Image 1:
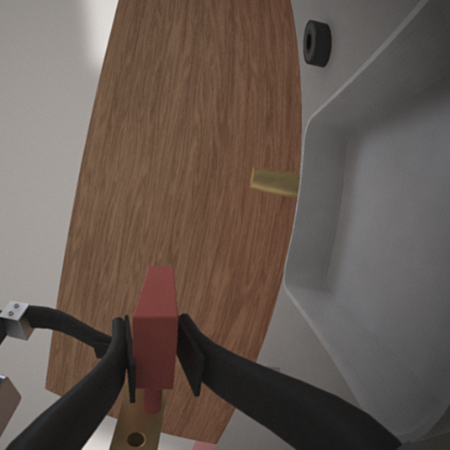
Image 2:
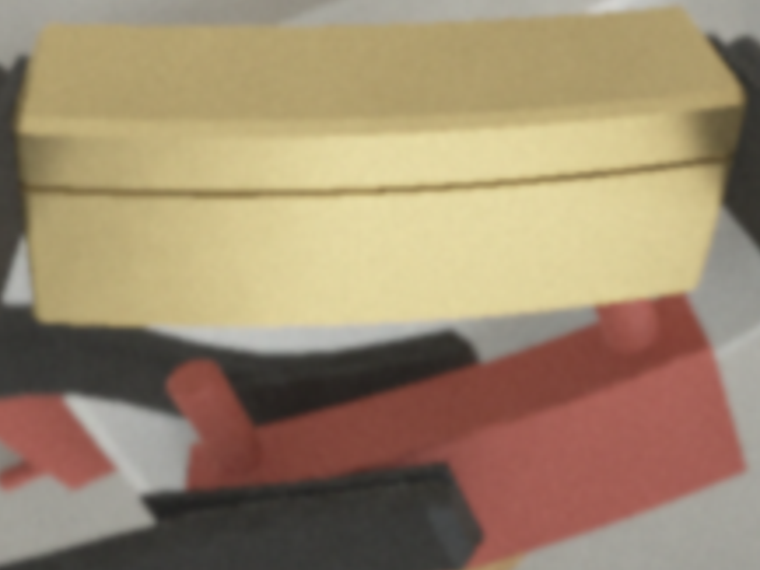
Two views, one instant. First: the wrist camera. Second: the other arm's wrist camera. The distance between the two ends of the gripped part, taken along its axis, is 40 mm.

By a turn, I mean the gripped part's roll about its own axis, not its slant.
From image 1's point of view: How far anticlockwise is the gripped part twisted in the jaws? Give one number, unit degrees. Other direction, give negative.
-11
